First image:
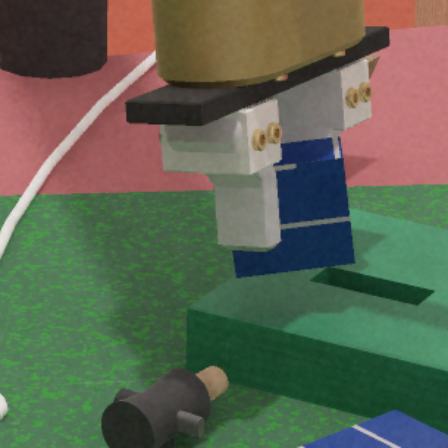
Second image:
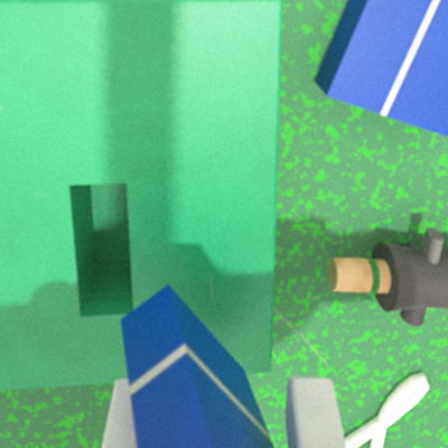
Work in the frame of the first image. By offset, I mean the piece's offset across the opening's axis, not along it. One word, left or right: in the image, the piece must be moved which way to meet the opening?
right
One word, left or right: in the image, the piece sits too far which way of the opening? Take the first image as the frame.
left
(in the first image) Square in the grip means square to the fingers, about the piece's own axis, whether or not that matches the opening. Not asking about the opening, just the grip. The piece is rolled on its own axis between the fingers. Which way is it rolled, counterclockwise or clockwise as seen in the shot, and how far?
Counterclockwise, 30°
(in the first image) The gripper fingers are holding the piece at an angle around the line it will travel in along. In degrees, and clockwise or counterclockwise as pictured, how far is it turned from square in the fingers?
30 degrees, counterclockwise
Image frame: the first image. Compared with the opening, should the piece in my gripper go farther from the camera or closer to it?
It should go farther from the camera.
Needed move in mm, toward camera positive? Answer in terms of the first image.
-10.0 mm
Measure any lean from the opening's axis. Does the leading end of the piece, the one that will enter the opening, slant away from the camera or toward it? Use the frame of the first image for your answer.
away
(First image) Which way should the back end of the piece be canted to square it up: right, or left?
It should be canted right.
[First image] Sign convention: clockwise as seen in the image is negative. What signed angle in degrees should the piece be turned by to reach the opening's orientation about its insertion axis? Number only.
-31
